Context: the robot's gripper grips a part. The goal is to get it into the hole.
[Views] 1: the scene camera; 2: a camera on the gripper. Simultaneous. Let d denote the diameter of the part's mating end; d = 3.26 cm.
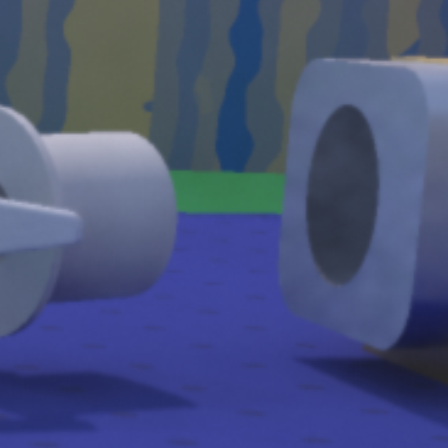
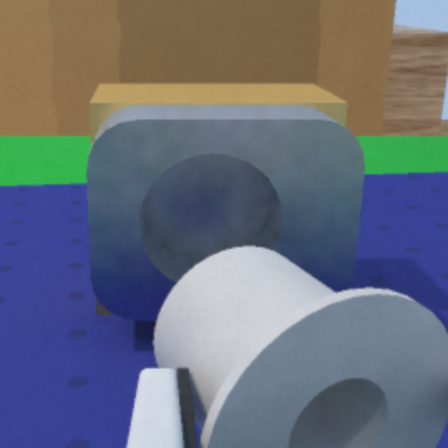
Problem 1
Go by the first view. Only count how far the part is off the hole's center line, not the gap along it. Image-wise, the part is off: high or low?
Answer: Low

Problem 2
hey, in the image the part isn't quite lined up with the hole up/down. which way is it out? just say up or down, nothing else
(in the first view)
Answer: down

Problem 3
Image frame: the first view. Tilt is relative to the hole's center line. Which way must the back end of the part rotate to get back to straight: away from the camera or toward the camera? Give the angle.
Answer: Away from the camera, 21°

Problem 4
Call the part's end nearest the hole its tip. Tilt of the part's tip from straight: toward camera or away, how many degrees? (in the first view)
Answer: Away, 21°

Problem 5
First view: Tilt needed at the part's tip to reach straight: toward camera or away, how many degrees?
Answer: Toward, 21°

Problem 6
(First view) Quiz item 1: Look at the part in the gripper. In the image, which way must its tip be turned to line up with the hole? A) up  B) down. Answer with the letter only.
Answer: B

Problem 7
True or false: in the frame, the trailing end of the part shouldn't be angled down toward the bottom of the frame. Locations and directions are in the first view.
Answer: True
